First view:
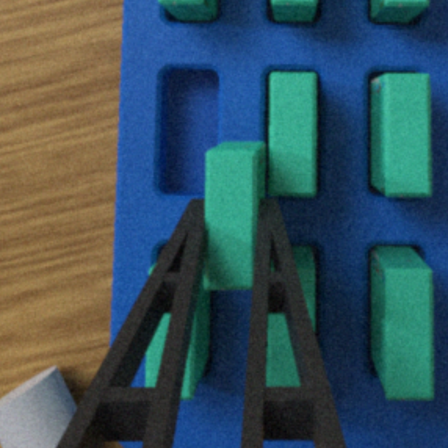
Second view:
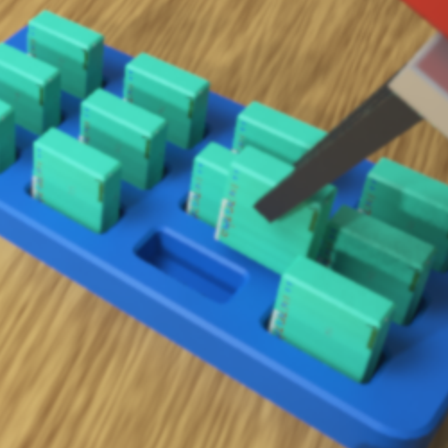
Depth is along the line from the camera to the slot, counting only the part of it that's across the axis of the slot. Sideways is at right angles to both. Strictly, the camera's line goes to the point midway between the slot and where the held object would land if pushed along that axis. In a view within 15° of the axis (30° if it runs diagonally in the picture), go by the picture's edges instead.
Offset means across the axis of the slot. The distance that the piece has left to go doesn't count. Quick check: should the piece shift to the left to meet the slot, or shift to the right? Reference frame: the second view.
It should shift to the left.

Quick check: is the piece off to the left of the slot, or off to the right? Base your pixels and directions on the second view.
It's off to the right.

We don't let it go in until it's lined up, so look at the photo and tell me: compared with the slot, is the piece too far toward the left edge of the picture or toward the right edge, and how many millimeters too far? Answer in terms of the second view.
Toward the right edge, 18 mm

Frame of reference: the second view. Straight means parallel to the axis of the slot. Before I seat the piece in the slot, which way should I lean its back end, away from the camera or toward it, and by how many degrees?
Away from the camera, by 2 degrees.
